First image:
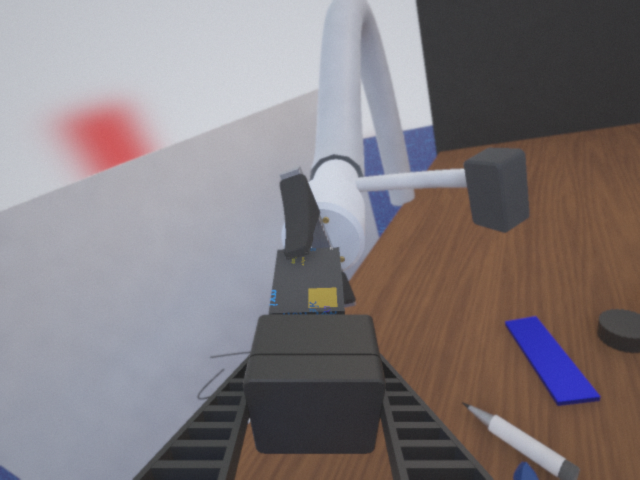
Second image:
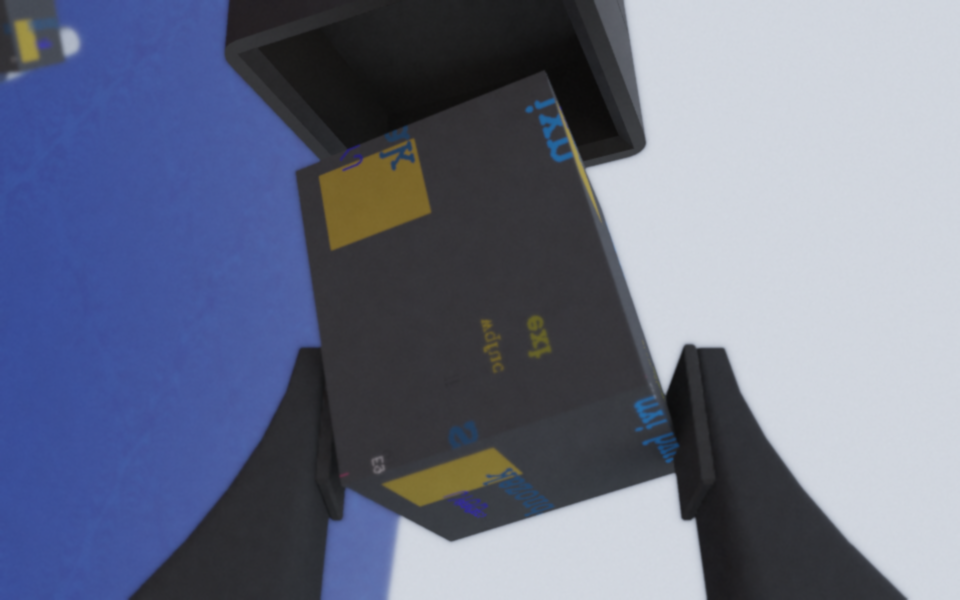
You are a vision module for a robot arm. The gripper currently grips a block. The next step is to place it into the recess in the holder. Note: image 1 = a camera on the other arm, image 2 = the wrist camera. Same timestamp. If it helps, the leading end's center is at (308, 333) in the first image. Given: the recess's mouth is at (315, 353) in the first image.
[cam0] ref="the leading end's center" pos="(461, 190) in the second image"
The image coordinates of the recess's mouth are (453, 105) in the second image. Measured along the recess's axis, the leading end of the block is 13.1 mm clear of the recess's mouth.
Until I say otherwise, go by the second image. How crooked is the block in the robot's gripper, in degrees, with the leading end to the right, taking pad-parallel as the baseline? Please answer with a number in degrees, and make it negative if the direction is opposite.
-12

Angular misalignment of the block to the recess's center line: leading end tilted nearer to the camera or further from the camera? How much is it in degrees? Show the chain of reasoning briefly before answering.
If it were straight, the block would be seen about 57° from end-on
It's seen about 55° from end-on
Its back end leans 57 - 55 = 2° nearer to the camera, so its leading end points further from the camera
Answer: 2° further

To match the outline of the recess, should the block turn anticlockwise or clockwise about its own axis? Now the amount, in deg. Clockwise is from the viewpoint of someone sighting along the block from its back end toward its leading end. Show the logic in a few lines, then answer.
Across its leading end, its midline runs from (352, 232) to (576, 146)
Matched to the recess, that would run from (354, 234) to (575, 143)
So it's rolled about 2° clockwise
Answer: 2° anticlockwise

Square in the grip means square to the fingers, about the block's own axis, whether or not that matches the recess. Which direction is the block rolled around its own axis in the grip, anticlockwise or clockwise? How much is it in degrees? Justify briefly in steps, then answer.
Across its leading end, its midline runs from (352, 232) to (576, 146)
Square in the fingers, that would run from (340, 211) to (579, 169)
So it's rolled about 19° anticlockwise
Answer: 19° anticlockwise

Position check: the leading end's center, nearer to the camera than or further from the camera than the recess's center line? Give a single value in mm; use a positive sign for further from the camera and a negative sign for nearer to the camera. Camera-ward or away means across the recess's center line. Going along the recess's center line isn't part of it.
3.7

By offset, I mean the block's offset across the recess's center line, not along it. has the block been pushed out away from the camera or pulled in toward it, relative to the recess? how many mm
pushed out away from the camera, 3.7 mm

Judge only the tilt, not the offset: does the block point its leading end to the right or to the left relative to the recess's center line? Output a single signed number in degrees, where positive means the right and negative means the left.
-9

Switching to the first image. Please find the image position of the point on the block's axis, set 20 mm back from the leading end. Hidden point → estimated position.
(309, 302)

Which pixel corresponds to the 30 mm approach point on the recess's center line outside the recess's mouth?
(316, 309)

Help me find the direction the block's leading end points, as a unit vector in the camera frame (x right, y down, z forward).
[0.01, 0.65, -0.76]

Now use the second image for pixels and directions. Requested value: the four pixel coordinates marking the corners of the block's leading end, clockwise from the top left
(294, 170), (544, 70), (601, 207), (398, 282)

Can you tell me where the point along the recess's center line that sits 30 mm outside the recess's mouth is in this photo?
(461, 279)

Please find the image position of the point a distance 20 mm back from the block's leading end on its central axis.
(490, 304)

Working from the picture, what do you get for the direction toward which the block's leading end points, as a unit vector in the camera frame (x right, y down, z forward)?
[-0.21, -0.85, 0.48]

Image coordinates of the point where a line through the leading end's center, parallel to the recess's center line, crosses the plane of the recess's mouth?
(458, 120)

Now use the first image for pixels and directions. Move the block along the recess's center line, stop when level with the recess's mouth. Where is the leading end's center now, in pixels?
(308, 354)
